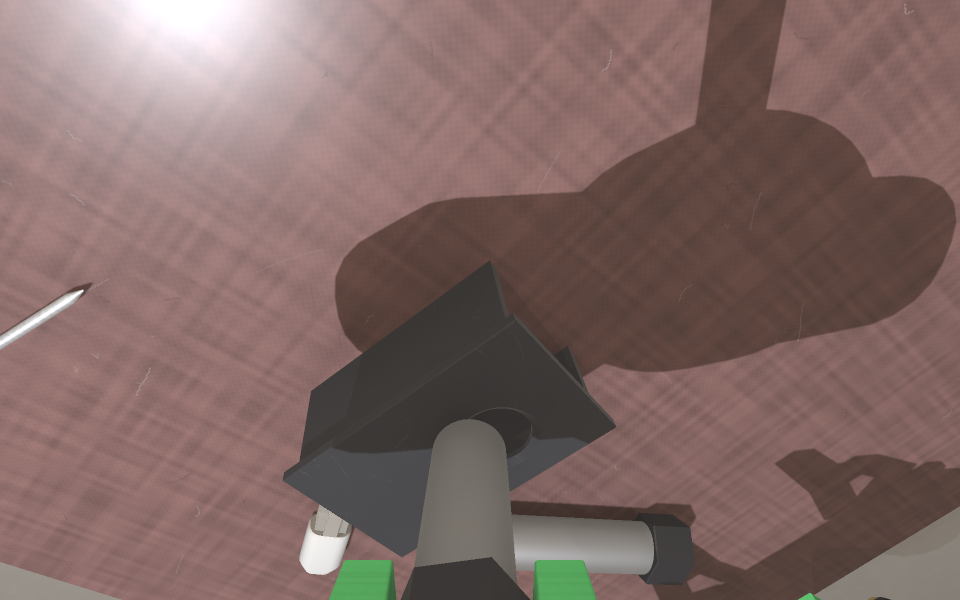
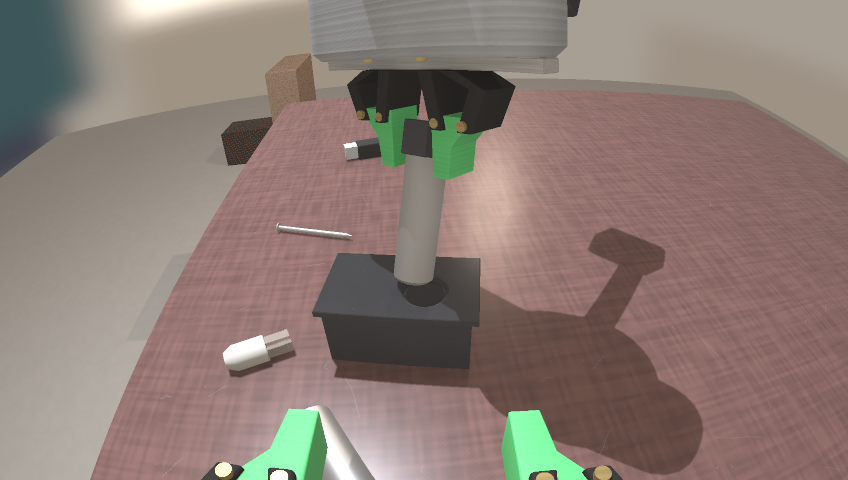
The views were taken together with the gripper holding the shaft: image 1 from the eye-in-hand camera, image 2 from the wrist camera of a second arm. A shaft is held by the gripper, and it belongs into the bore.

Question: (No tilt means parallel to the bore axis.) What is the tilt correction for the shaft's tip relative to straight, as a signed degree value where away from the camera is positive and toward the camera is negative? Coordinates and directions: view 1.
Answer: -19.5°
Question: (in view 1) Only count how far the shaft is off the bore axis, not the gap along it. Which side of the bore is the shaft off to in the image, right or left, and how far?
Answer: Left, 8 mm
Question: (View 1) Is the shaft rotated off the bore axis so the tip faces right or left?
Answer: right
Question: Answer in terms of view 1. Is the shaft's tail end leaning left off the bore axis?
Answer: yes
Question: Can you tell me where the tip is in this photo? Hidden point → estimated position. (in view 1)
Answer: [469, 449]
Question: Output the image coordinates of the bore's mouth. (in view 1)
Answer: [497, 440]
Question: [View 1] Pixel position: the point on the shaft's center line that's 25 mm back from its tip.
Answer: [467, 498]
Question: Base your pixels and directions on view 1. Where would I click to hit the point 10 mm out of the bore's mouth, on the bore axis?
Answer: [502, 466]
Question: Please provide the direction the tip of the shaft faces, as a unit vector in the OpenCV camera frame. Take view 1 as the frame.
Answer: [0.00, -0.24, 0.97]
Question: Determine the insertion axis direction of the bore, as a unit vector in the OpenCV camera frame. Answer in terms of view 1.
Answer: [-0.12, -0.54, 0.84]
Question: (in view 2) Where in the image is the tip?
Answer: [413, 279]
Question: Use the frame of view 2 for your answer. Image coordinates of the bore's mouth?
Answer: [424, 290]
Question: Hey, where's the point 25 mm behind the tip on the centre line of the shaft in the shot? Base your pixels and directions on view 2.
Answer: [418, 233]
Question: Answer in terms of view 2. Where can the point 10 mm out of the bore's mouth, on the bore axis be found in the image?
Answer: [424, 275]
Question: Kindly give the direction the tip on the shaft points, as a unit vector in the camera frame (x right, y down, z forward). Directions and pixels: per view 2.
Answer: [-0.11, 0.96, 0.27]
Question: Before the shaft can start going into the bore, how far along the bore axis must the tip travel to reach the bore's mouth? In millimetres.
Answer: 3 mm
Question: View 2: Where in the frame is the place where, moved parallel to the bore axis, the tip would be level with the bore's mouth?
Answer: [413, 283]
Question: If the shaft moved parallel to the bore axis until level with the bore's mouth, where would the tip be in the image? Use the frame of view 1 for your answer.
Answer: [468, 442]
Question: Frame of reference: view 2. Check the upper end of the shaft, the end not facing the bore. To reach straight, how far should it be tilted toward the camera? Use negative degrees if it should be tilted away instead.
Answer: 17.8°
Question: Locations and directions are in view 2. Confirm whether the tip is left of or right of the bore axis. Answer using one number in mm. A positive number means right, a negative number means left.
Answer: -6
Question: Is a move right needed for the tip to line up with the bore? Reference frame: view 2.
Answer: yes
